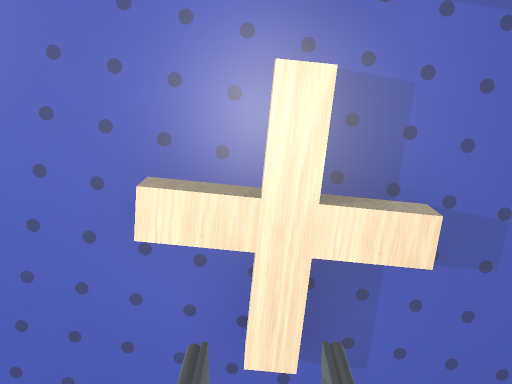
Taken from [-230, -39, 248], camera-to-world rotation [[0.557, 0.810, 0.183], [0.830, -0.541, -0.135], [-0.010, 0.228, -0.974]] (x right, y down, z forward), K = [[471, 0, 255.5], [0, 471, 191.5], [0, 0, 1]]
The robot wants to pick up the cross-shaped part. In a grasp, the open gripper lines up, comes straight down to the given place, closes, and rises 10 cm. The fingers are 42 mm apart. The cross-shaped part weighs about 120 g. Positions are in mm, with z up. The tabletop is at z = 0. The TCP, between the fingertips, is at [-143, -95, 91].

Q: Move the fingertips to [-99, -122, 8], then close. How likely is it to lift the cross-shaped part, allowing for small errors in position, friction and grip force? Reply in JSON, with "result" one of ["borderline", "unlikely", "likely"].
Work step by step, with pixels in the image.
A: Open fingertips: [230, 362] and [304, 361]
Their height above the table: 8 mm
Way in: clear.
The fingers overlap it by 16 mm from their tips.
Width at the pads: 28 mm
Once gripped, the pads press on it head-on.
Weight: about 120 g
Center of mass: [285, 221], 79 mm horizontally from the middle of where it's gripped
The pads can hold that.
Answer: {"result": "likely"}
